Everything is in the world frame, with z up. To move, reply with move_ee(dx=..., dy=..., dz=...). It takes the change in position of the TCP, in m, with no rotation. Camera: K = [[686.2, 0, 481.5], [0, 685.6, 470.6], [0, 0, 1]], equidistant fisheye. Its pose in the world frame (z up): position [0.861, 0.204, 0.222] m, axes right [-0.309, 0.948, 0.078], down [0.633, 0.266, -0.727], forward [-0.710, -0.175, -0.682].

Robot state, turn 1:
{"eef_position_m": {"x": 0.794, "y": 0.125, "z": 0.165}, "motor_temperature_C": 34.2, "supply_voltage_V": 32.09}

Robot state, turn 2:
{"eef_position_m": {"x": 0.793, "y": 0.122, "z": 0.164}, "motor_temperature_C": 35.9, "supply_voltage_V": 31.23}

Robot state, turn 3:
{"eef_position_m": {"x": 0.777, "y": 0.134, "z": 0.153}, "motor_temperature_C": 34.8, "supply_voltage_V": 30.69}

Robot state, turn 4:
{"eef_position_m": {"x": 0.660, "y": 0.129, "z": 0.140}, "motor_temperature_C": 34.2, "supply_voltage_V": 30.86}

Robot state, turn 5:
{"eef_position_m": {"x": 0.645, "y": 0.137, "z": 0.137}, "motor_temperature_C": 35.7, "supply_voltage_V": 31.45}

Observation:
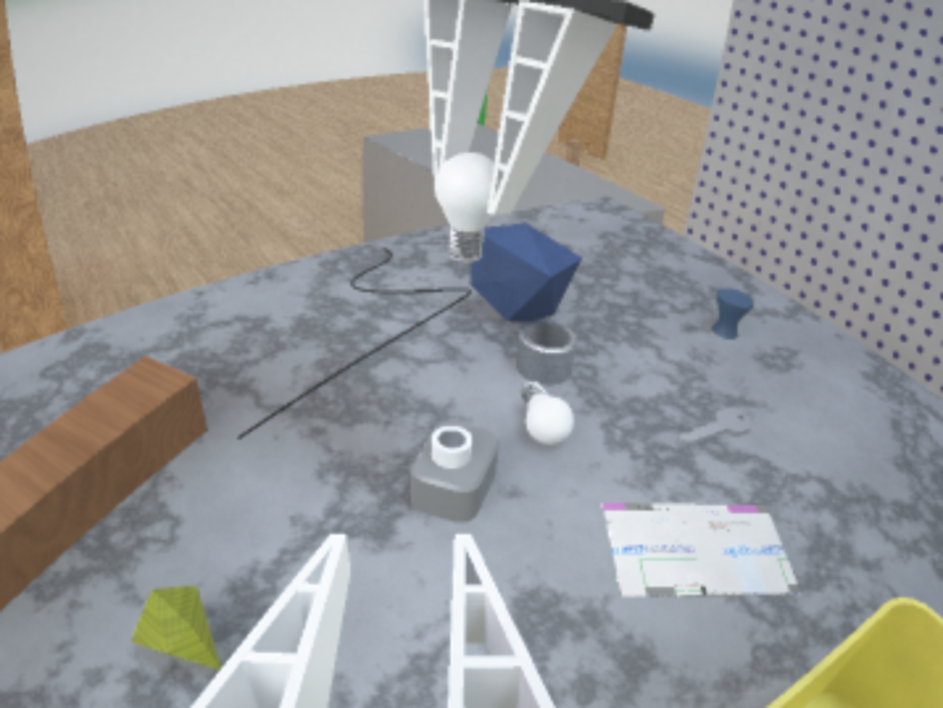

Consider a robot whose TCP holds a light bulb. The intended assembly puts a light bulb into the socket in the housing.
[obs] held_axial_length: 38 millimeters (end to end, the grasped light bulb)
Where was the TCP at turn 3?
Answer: {"x": 0.777, "y": 0.134, "z": 0.153}
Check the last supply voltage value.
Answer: 31.45 V
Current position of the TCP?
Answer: {"x": 0.645, "y": 0.137, "z": 0.137}
